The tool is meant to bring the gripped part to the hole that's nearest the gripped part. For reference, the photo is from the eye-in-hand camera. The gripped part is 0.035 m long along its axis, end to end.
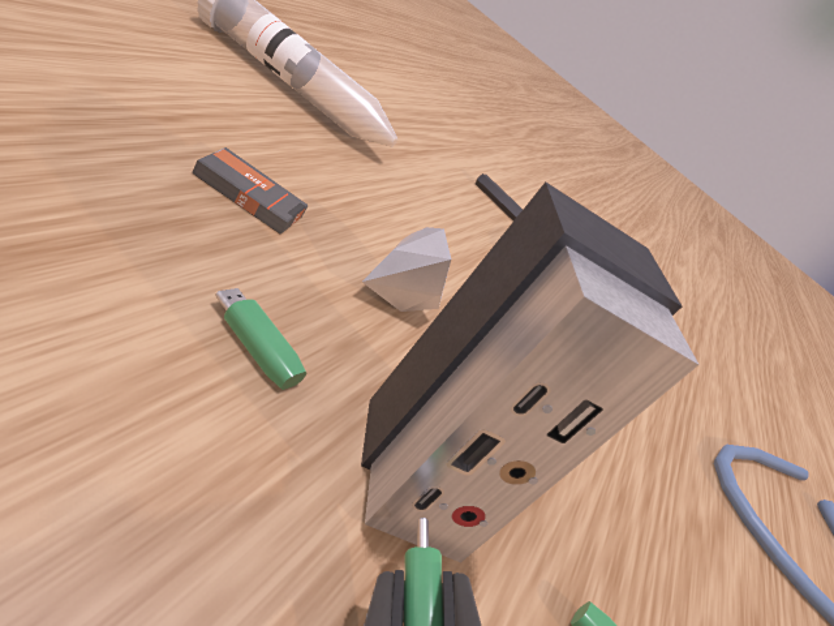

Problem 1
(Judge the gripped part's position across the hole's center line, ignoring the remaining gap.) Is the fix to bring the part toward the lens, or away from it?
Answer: Toward the lens, 2.6 mm.
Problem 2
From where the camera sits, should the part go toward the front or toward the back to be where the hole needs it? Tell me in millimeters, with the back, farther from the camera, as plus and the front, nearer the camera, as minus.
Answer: -2.6 mm
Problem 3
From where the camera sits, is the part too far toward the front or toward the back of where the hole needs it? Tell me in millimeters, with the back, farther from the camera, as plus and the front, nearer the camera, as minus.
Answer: +2.6 mm
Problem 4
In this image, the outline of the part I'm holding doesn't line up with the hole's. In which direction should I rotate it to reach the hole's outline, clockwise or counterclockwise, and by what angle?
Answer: Clockwise, 32°.
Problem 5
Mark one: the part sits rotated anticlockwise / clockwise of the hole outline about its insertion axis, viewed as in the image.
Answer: anticlockwise
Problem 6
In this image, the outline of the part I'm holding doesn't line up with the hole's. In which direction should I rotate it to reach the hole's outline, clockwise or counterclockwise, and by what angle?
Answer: Clockwise, 32°.
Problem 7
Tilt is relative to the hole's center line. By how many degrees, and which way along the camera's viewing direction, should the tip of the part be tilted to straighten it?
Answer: 10° away from the camera
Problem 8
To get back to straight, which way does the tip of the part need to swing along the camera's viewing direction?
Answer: Away from the camera
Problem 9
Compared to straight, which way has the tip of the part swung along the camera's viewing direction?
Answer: Toward the camera
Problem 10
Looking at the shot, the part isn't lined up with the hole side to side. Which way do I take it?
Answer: Right
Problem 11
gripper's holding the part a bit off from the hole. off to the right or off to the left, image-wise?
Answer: to the left
